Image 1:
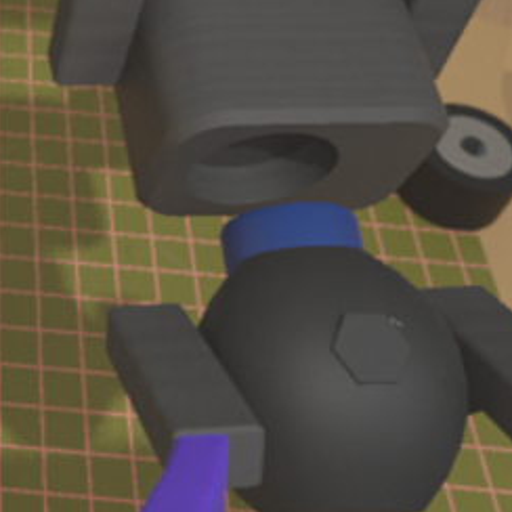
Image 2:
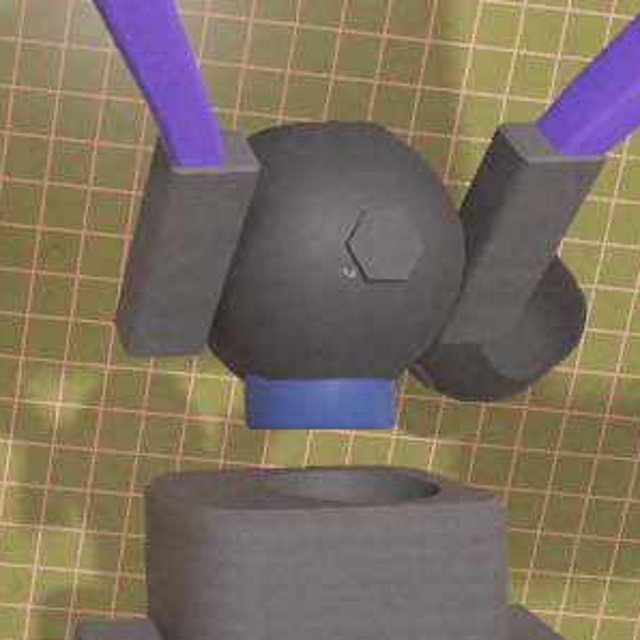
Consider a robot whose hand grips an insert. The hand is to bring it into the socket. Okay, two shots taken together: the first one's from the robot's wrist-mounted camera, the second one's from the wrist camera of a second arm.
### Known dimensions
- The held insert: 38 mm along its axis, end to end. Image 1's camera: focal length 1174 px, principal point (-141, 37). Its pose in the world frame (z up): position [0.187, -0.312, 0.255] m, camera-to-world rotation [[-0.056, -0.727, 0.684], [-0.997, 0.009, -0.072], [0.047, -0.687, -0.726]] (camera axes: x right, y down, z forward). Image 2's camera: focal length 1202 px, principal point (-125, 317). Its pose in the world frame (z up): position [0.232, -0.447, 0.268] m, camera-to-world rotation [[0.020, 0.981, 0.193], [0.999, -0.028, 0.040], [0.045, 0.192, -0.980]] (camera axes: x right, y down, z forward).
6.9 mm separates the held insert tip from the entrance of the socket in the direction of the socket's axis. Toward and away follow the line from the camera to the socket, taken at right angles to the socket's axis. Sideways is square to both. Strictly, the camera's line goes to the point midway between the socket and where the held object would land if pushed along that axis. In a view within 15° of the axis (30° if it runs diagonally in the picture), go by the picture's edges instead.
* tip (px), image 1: (286, 223)
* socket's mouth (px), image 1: (261, 170)
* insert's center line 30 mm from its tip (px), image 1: (330, 448)
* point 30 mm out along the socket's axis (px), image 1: (319, 379)
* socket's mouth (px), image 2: (350, 485)
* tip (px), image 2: (319, 429)
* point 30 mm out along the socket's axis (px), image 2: (348, 250)
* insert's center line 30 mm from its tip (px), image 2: (310, 200)
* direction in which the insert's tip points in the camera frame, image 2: [0.01, 1.00, -0.08]
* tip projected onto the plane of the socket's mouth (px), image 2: (319, 482)
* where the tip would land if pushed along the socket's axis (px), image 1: (274, 179)
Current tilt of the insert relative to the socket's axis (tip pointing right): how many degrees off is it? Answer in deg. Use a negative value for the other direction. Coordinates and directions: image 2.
2
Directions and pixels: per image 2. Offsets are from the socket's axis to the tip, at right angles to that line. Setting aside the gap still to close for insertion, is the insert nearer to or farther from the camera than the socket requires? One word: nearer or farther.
farther
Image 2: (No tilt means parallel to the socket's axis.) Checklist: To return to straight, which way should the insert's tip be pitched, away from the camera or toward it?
The tip should be pitched 7° away from the camera.
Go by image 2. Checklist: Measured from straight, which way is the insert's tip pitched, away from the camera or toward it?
The tip is pitched 7° toward the camera.
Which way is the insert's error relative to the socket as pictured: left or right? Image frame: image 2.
Left
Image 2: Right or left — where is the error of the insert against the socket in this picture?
Left
